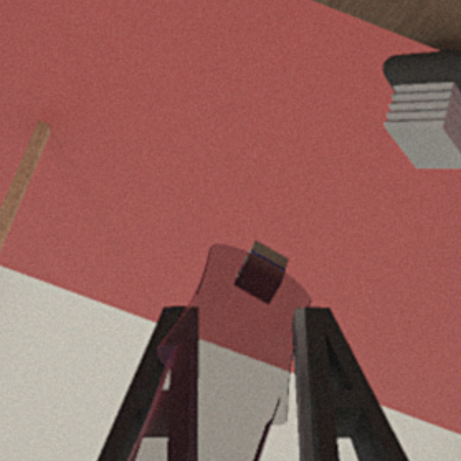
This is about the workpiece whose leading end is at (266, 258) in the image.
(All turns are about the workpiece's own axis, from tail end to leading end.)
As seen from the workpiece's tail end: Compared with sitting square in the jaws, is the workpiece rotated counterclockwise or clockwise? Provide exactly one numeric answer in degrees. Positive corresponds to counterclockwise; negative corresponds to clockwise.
-27
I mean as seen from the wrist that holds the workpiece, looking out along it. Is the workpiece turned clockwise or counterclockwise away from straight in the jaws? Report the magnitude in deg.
Clockwise, 27 degrees
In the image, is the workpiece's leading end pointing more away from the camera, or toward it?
Away
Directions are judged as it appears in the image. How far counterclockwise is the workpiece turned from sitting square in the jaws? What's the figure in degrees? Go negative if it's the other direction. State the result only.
-27
